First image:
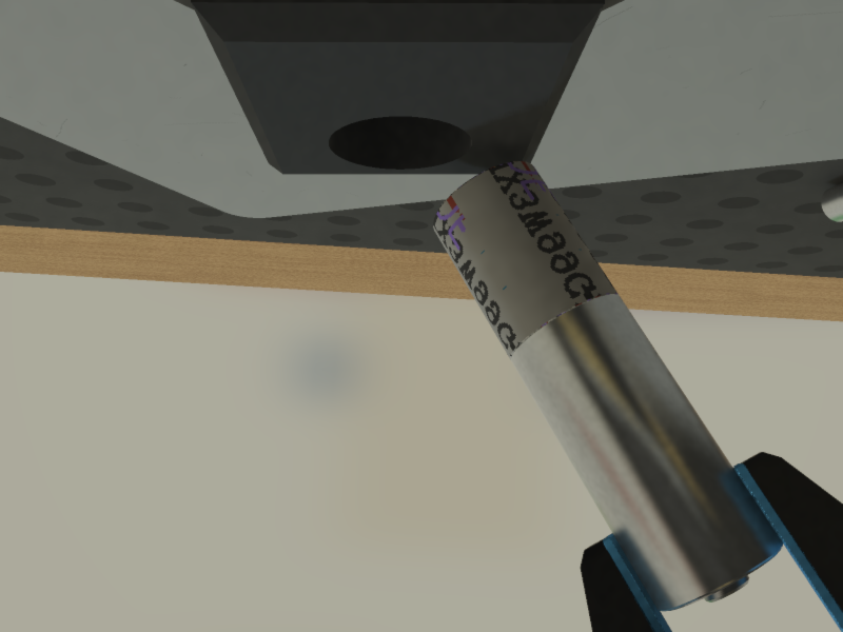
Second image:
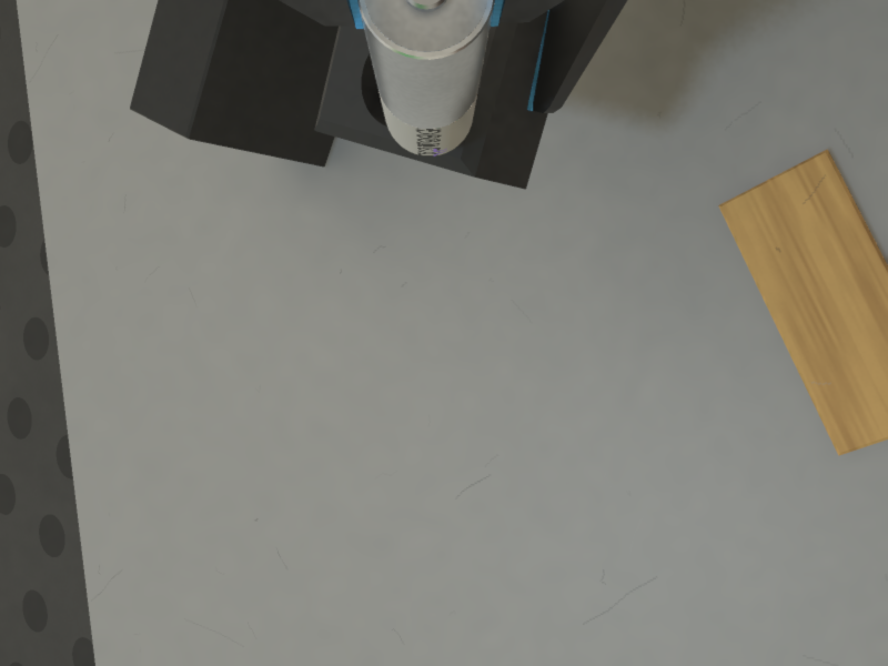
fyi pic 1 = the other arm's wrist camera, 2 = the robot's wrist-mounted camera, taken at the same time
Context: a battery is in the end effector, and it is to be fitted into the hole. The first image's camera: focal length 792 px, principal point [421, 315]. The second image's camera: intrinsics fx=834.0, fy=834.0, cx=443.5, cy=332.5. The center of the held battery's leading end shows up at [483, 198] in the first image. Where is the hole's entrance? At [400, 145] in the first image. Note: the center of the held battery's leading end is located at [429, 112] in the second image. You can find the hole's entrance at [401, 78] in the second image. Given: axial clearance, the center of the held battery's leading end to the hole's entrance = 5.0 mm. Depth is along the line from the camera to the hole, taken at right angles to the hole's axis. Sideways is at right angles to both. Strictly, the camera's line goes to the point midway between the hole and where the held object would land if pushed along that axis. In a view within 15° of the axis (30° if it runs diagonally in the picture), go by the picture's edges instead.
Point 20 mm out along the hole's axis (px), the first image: [401, 313]
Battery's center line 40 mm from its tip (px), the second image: [427, 23]
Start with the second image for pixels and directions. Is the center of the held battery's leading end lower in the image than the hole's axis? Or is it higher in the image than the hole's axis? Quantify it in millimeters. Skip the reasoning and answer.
Lower, 3.5 mm
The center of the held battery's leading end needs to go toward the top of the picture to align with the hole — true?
Yes
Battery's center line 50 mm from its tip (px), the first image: [721, 579]
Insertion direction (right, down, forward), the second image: [0.48, -0.06, 0.88]
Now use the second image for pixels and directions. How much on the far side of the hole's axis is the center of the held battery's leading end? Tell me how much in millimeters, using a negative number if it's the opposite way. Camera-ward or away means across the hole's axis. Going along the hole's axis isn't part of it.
-10.5
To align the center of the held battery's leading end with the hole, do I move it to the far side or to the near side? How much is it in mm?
Far side, 10.5 mm
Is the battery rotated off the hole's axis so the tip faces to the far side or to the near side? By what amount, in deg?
Far side, 26°
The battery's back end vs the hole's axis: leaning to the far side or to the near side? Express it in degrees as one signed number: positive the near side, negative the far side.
26
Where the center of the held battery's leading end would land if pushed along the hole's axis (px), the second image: [444, 117]
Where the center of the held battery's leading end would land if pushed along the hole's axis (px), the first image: [482, 158]
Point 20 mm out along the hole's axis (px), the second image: [332, 51]
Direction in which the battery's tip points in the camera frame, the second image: [-0.01, -0.01, 1.00]
